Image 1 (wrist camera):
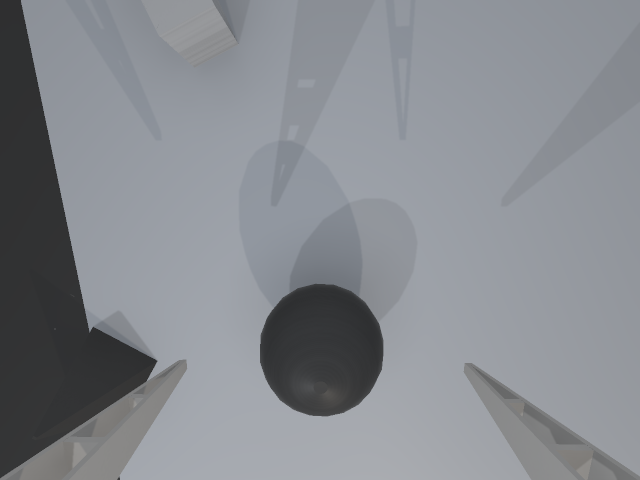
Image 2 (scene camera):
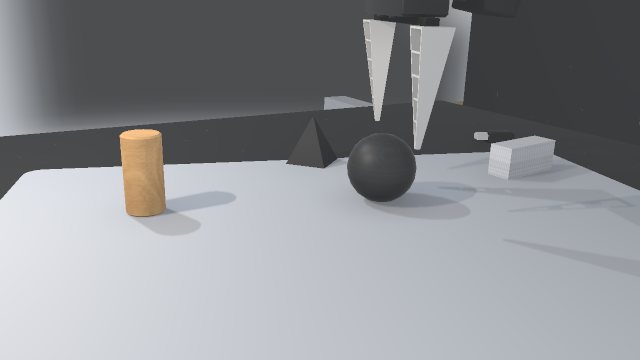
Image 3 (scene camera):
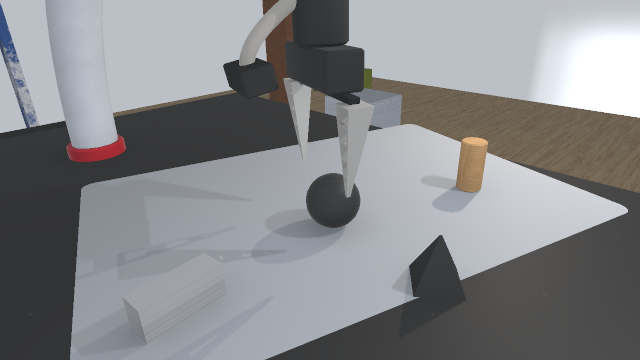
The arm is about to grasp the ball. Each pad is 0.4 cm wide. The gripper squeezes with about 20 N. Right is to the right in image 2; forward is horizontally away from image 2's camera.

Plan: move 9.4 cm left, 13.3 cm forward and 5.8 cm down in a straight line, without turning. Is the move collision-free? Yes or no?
No
